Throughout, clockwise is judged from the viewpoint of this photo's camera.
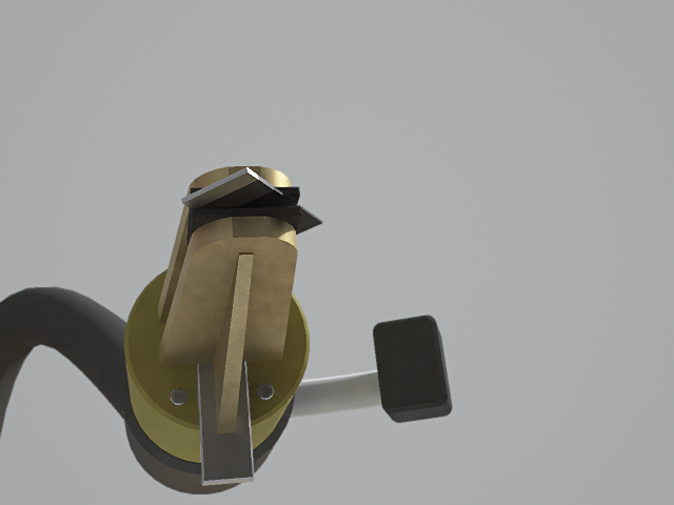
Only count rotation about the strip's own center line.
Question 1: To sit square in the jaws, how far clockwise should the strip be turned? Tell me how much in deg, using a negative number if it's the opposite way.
7.3

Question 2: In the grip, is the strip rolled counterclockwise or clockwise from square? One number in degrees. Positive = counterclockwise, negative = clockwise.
7.3

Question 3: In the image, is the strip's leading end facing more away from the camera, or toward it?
toward
